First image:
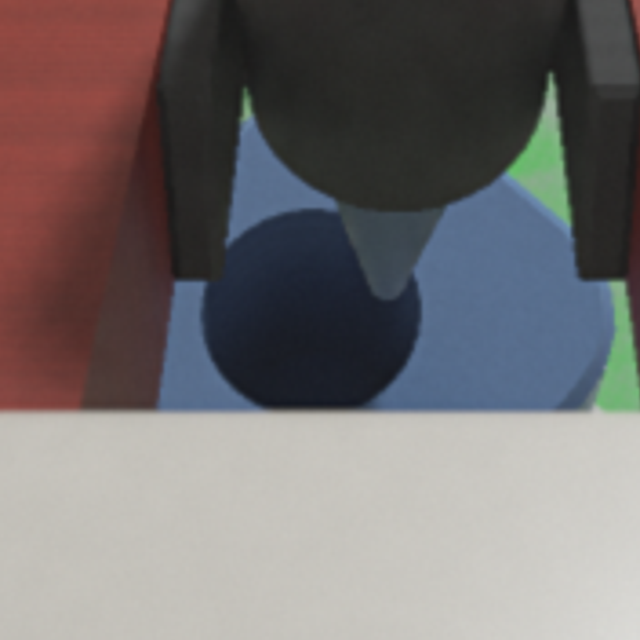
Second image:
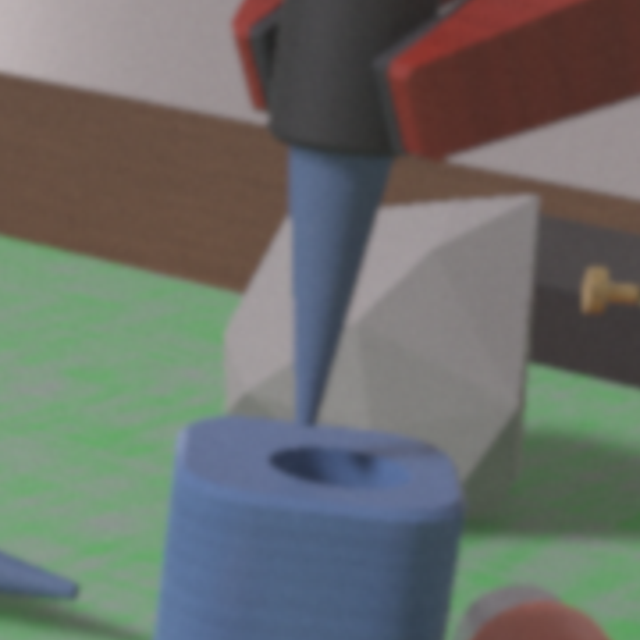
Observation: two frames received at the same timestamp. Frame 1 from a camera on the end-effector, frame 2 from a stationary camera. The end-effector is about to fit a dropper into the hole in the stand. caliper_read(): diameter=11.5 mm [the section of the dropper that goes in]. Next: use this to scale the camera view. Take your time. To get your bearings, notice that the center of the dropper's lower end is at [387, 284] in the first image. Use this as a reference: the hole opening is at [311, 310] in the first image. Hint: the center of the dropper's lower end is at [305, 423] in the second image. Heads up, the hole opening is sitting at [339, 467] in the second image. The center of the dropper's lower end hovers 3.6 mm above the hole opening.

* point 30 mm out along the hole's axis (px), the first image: [296, 120]
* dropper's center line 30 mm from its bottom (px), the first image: [396, 86]
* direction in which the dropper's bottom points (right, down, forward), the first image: [-0.02, 0.48, 0.88]
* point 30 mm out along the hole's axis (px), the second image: [377, 195]
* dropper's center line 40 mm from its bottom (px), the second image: [354, 57]
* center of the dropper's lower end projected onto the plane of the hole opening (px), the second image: [301, 454]
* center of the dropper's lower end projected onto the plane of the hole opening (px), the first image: [386, 302]
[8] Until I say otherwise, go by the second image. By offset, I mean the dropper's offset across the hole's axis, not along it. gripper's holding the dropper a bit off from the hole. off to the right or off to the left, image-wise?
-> to the left
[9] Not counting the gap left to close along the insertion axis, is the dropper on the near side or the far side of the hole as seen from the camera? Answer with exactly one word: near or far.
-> far
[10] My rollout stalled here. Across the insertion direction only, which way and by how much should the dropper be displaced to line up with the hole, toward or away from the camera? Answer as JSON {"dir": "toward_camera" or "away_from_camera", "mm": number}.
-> {"dir": "toward_camera", "mm": 3.2}
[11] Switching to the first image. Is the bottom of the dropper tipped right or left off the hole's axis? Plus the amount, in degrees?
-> left, 1°
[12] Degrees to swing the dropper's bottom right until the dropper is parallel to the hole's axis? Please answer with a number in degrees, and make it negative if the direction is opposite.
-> 1
